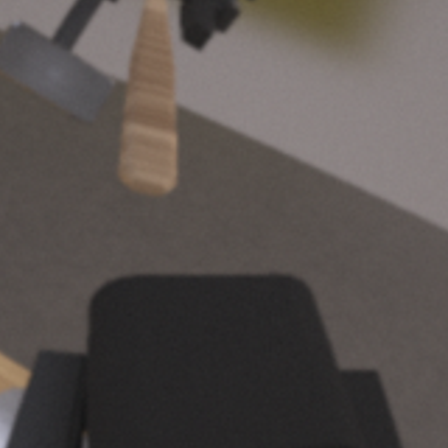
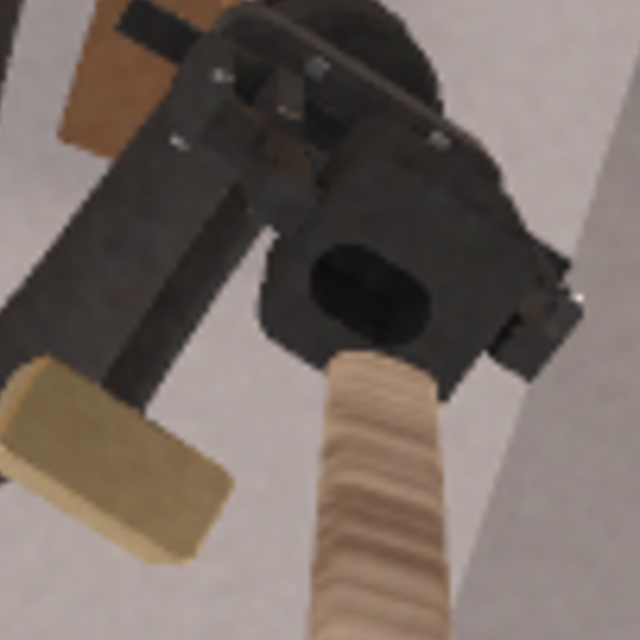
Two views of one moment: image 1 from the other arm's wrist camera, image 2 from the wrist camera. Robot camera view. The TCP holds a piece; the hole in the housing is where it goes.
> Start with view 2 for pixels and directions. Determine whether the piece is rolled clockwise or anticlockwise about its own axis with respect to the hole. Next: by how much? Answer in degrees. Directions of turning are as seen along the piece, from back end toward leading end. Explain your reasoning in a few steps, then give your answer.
Across its leading end, its midline runs from (351, 359) to (414, 380)
Matched to the hole, that would run from (354, 353) to (410, 386)
So it's rolled about 14° anticlockwise
Answer: Anticlockwise, 14 degrees
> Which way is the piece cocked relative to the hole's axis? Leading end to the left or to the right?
Right
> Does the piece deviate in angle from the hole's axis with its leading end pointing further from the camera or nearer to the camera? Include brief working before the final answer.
Leading end at (382, 370)
50 mm back along its center line: (381, 581)
If it were straight, that would be at (392, 524)
The difference has a component of 58.2 px further from the camera
At about 8.61 px/mm, that's 58.2 / 8.61 = 6.8 mm
Its back end leans asin(6.8 / 50) = 8° that way, so its leading end points nearer to the camera
Answer: Nearer
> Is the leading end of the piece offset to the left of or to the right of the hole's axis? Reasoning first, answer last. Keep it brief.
Leading end at (382, 370), hole at (370, 295)
Gap along the axis ≈ 59.3 mm
Pushed straight in, it lands at (376, 259)
Its miss has a component of 7.7 px to the right
Scale that way ≈ 5.9 px/mm
Offset = 7.7 / 5.9 = 1.3 mm
Answer: Right
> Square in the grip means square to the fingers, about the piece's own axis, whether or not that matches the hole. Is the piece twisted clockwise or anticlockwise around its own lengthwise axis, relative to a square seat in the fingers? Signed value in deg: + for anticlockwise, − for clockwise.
-15
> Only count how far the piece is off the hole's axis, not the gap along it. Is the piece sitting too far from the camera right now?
No
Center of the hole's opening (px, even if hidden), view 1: (179, 341)
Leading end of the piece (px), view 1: (147, 187)
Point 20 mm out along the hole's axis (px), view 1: (171, 269)
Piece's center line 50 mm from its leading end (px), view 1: (151, 84)
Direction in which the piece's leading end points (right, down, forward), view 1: [0.06, 0.68, -0.73]
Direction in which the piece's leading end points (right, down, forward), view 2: [0.00, -0.56, 0.83]
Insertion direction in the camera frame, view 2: [-0.03, -0.45, 0.89]
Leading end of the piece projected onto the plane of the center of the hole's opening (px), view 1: (162, 364)
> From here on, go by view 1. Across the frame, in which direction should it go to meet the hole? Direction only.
right
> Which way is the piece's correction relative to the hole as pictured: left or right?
Right
